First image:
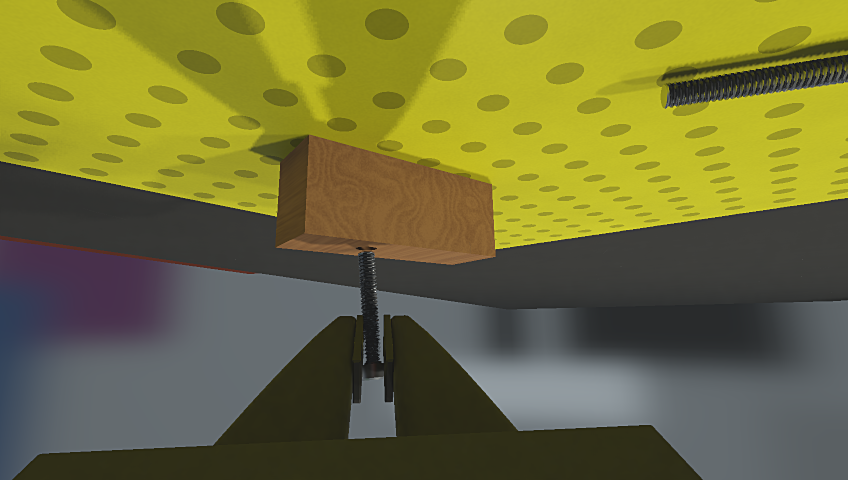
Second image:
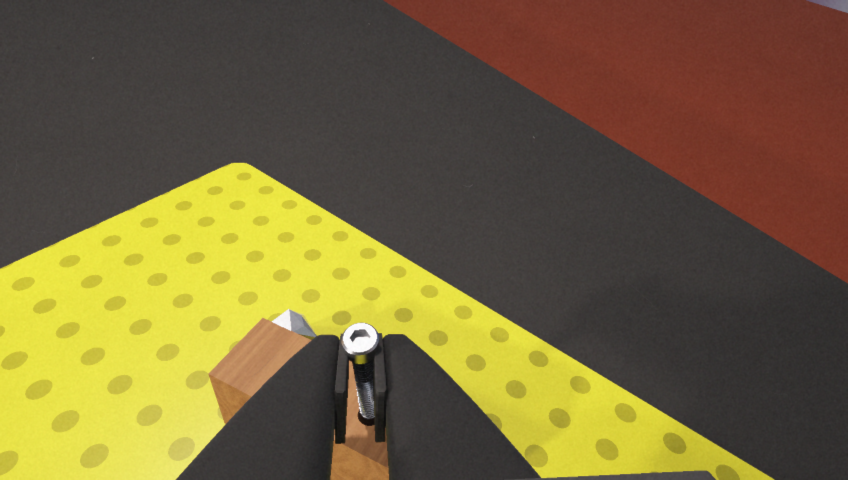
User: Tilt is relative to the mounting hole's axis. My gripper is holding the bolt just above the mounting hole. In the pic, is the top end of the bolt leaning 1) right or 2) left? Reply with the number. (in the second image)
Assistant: 2

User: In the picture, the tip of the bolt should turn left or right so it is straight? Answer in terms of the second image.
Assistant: left

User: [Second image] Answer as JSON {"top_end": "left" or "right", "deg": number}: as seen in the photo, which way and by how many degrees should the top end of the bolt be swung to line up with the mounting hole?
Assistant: {"top_end": "right", "deg": 4}

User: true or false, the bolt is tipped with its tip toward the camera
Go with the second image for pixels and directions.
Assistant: false

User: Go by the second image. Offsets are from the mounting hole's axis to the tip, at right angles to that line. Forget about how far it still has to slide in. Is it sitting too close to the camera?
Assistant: No

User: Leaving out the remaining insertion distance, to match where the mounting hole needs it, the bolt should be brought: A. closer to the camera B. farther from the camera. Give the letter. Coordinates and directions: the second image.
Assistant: A

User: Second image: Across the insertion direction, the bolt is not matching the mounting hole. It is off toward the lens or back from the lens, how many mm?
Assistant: Back from the lens, 0.8 mm.
